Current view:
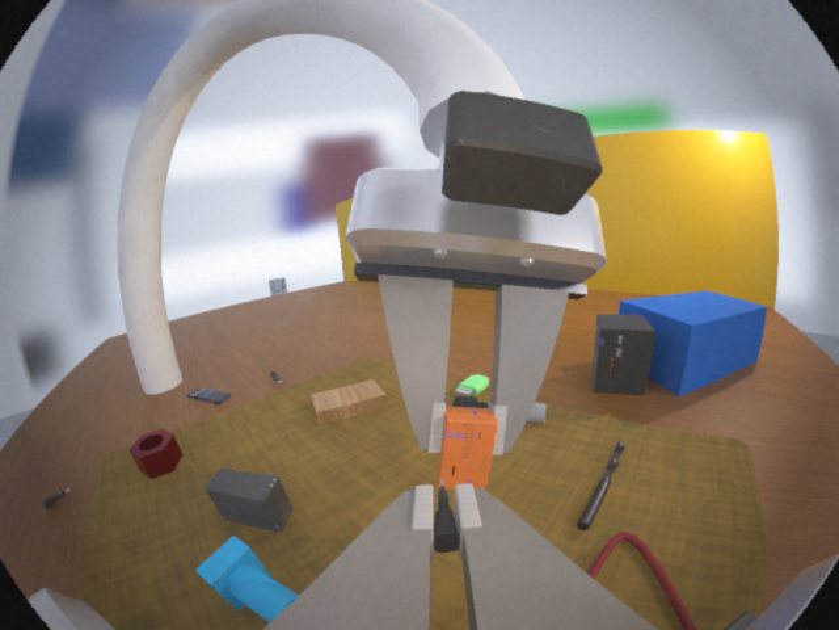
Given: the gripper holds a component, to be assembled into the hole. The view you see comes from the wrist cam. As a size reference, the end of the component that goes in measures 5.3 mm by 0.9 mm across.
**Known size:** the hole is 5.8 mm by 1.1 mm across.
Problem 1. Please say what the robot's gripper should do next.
Twist the component 17° clockwise, as seen from its tail end. Shift the component 4.5 mm right and 2.3 mm away from the camera. Then push it straight in.
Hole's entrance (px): [453, 470]
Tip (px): [442, 483]
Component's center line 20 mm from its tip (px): [444, 516]
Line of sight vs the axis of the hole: 32°
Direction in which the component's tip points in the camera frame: [0.04, -0.01, 1.00]
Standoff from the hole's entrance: 11.8 mm
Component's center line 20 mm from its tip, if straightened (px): [444, 518]
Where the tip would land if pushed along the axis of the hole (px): [441, 467]
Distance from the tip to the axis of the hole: 5.1 mm
